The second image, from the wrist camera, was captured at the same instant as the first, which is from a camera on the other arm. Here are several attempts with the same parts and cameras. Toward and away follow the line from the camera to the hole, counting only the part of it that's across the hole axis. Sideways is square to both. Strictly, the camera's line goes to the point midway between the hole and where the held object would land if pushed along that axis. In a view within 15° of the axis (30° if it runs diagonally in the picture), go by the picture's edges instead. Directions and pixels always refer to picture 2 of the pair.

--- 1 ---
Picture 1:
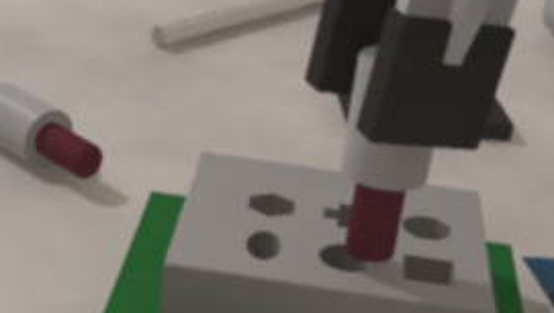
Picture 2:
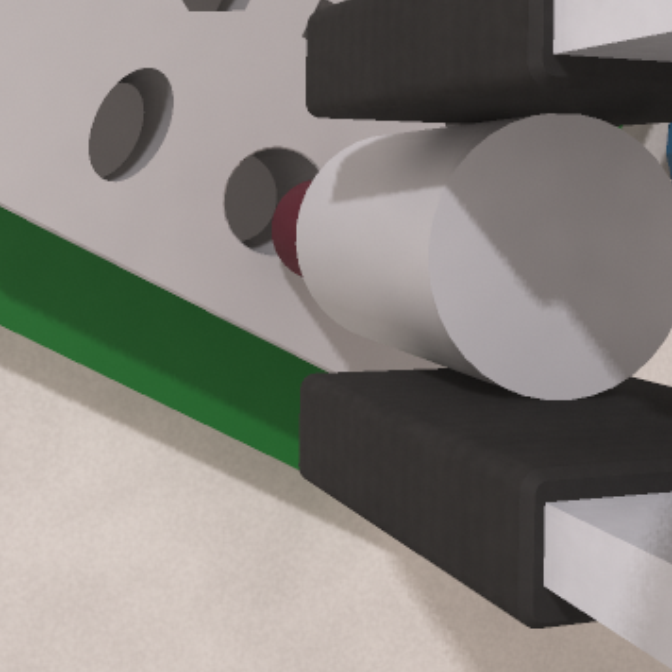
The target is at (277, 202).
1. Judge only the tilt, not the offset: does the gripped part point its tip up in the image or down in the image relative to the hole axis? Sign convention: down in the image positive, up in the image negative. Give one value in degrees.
2

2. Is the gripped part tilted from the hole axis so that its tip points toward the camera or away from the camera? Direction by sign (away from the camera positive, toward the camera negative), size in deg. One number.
-1

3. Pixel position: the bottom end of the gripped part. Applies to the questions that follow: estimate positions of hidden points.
(318, 229)

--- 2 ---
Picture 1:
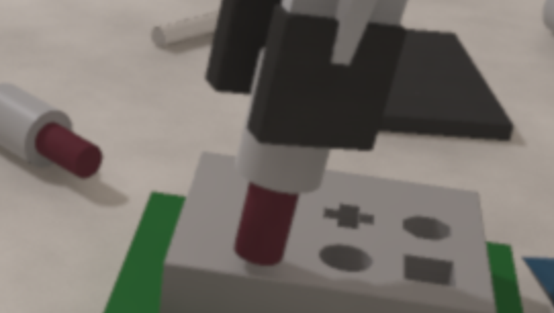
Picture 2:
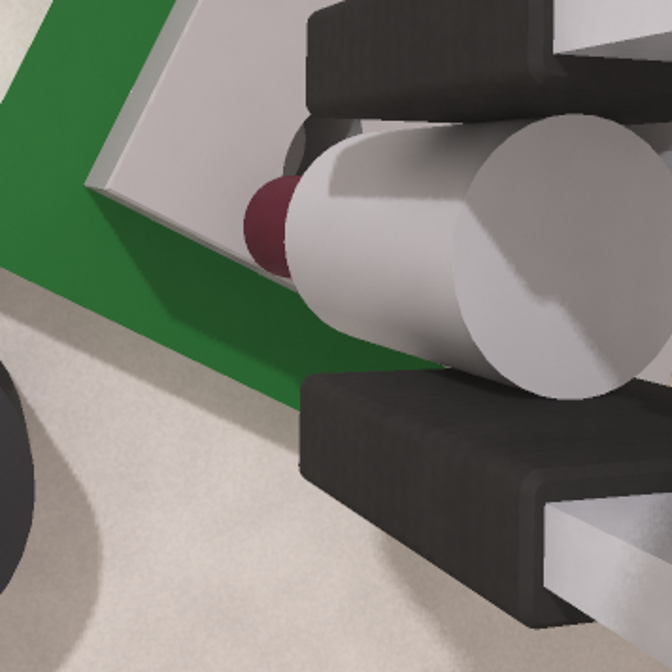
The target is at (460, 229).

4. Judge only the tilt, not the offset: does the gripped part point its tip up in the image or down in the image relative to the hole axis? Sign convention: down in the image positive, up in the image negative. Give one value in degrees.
2

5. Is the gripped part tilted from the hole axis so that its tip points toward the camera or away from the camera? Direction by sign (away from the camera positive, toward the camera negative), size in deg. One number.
-6

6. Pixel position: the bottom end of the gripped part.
(288, 226)

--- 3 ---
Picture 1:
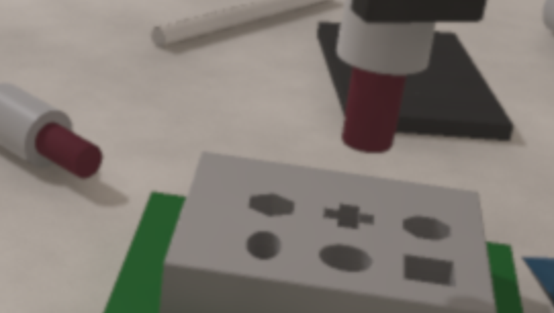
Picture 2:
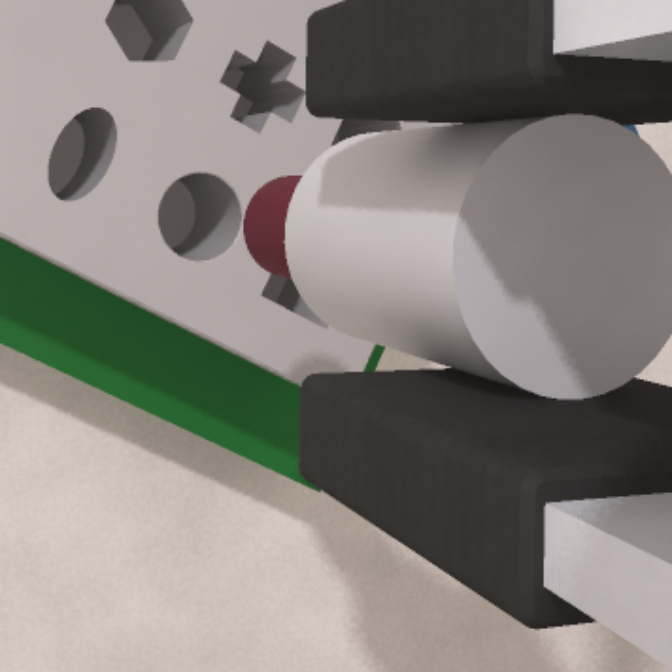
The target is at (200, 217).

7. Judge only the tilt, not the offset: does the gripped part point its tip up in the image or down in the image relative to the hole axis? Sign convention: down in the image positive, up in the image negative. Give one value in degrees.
0

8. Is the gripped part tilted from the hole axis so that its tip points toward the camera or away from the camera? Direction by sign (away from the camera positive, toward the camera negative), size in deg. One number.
0

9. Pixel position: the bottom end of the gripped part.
(288, 226)

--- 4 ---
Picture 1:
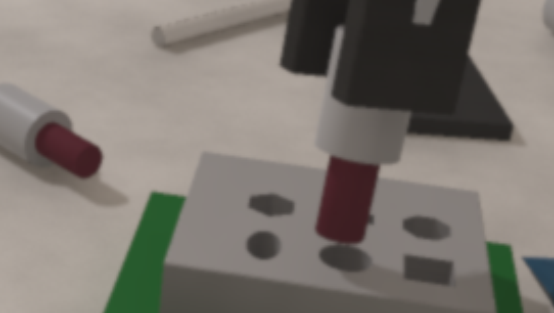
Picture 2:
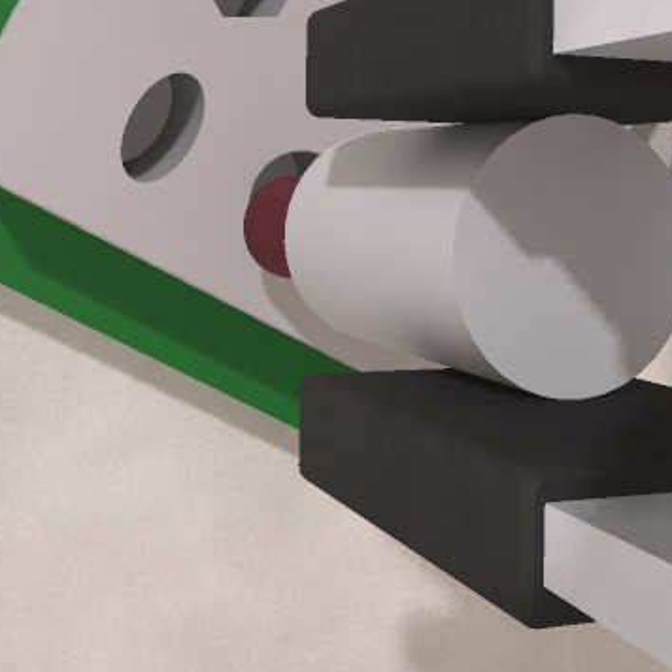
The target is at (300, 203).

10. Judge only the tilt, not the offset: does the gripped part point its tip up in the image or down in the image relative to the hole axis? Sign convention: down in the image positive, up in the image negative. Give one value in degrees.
11

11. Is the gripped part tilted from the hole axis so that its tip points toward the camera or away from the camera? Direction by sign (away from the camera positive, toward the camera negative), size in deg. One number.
-2

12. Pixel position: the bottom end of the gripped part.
(288, 226)

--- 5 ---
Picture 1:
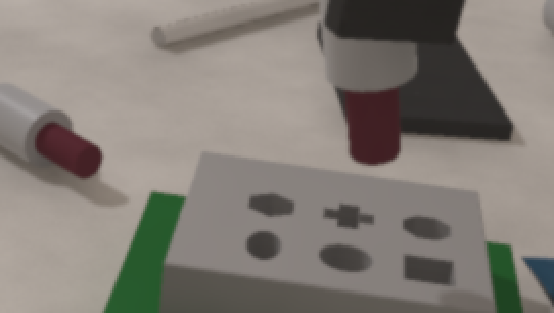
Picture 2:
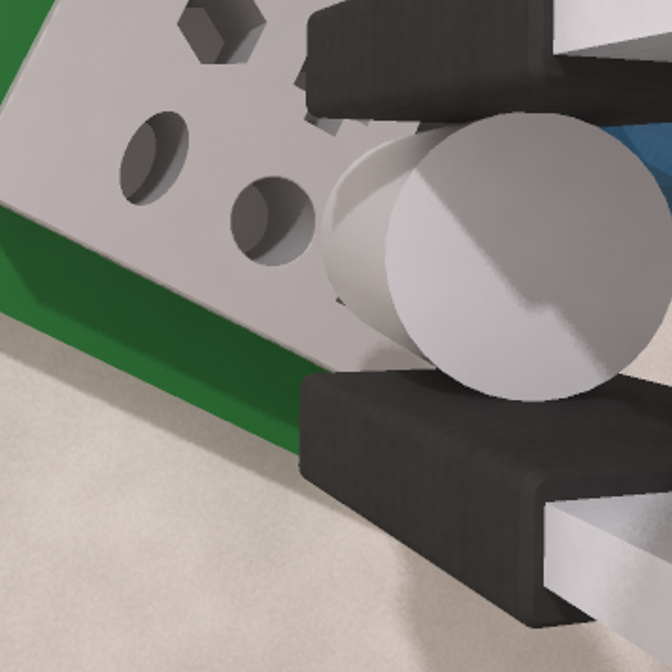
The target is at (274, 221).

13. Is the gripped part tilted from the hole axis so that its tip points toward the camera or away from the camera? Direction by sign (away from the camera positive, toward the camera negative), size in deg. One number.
13

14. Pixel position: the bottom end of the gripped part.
(376, 230)
